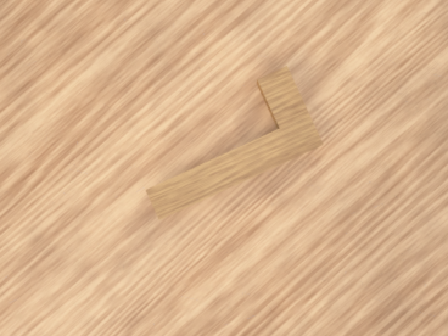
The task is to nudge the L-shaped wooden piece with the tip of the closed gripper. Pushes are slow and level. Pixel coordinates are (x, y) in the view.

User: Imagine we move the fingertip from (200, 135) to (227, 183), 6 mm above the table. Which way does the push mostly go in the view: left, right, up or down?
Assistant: down

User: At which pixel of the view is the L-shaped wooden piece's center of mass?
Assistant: (245, 151)

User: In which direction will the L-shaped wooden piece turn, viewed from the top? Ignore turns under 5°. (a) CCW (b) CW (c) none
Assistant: a
